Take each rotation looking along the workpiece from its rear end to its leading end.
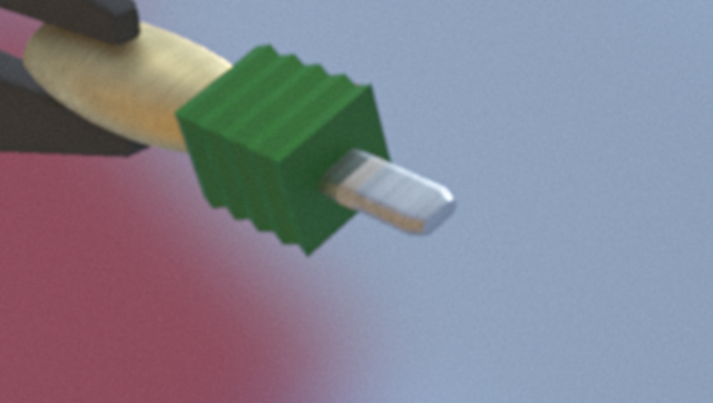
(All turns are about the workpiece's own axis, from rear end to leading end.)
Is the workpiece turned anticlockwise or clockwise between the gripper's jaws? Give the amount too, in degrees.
15° clockwise
